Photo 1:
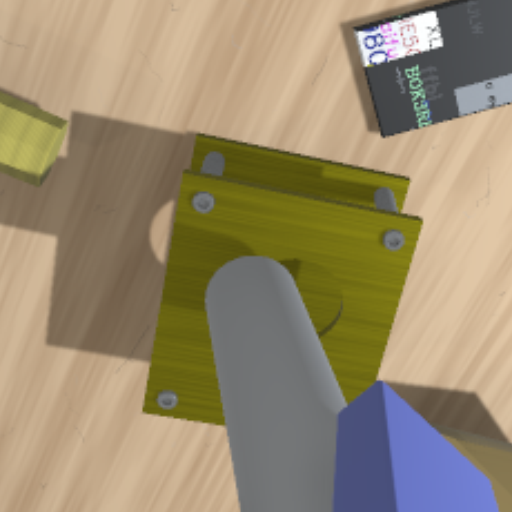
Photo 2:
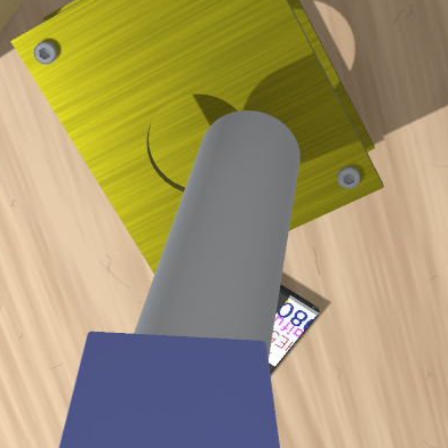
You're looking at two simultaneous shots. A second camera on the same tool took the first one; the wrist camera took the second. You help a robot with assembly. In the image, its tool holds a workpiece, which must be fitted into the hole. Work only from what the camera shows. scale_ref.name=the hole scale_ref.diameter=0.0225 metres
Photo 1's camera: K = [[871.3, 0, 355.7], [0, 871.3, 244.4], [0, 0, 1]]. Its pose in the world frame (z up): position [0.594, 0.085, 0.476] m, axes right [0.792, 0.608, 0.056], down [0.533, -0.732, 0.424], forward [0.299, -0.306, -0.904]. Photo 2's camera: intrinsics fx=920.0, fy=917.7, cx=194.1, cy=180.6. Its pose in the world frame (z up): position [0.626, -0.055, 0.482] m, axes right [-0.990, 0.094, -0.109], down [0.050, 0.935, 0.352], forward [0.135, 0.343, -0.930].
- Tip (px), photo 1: (251, 298)
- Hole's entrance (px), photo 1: (294, 302)
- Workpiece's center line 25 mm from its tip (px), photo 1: (266, 349)
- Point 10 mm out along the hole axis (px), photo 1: (294, 323)
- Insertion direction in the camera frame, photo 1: [-0.06, -0.42, 0.90]
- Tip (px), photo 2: (249, 155)
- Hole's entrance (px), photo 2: (199, 145)
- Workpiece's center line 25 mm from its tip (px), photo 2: (232, 224)
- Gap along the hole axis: 10 mm
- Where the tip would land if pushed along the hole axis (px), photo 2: (252, 140)
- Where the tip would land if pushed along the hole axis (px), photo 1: (253, 278)

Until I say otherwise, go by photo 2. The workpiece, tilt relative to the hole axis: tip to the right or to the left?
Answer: Right

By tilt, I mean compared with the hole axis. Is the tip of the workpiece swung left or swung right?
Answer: It's swung right.

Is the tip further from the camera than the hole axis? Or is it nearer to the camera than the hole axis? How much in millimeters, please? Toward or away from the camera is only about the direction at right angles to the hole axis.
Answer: Nearer, 4 mm

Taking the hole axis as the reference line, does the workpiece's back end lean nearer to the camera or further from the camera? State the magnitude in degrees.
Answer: Further, 11°

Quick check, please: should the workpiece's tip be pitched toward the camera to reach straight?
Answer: No

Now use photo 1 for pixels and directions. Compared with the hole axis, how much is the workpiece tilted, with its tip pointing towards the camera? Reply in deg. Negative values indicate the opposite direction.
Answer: -6
